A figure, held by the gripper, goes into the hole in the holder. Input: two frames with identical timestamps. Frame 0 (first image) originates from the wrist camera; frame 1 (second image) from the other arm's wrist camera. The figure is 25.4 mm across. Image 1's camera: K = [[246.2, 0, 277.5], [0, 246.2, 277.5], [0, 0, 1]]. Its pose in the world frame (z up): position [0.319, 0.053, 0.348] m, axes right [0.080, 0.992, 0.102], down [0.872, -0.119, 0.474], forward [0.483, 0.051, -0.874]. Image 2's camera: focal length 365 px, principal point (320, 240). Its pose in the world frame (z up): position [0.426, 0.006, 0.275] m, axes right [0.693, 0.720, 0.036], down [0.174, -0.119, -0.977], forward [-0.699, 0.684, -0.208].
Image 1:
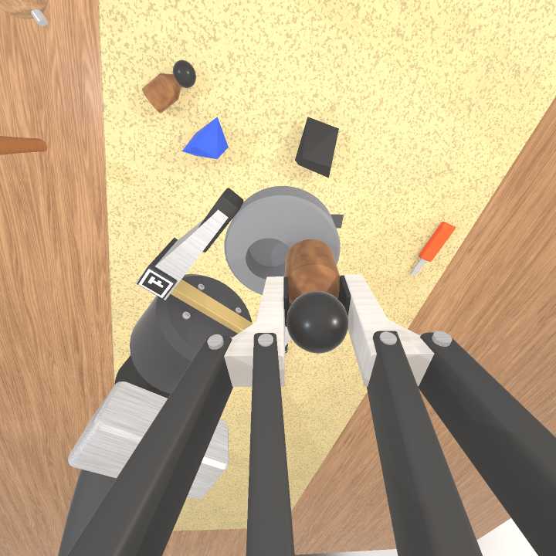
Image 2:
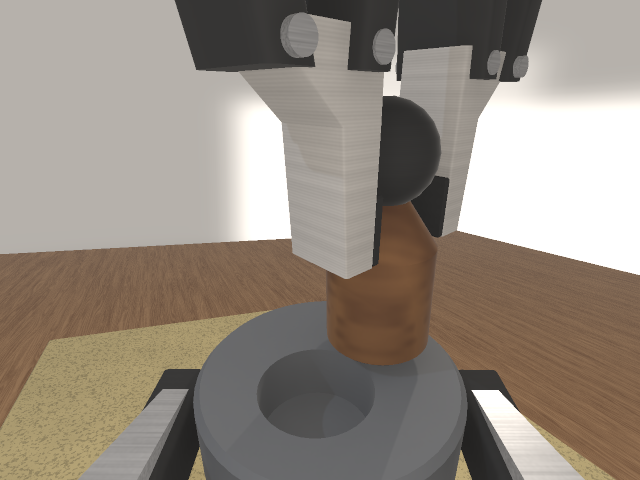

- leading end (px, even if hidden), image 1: (309, 261)
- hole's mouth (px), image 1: (269, 259)
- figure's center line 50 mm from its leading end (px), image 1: (318, 331)
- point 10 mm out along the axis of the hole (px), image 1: (268, 269)
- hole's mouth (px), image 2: (315, 387)
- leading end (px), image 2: (376, 332)
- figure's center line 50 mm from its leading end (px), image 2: (385, 129)
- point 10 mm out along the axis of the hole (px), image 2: (315, 350)
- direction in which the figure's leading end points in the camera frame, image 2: [0.02, 0.93, 0.37]
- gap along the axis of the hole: 3.5 mm
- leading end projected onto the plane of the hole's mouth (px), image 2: (375, 344)
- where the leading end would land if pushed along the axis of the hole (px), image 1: (309, 257)
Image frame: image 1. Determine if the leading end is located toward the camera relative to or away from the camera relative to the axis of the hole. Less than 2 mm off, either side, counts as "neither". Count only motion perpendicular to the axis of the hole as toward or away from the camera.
neither
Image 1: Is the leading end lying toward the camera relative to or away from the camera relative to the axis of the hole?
toward
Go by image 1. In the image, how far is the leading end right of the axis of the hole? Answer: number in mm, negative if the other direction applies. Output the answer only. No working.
21.4
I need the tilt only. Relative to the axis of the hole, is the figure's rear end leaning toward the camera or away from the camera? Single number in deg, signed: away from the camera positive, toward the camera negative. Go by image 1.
-0.6
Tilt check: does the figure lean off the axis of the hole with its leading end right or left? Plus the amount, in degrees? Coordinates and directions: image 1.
right, 0.5°
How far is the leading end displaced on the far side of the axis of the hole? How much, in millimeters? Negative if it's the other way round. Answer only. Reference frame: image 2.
16.3
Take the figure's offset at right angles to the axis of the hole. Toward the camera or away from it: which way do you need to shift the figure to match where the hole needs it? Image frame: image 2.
Toward
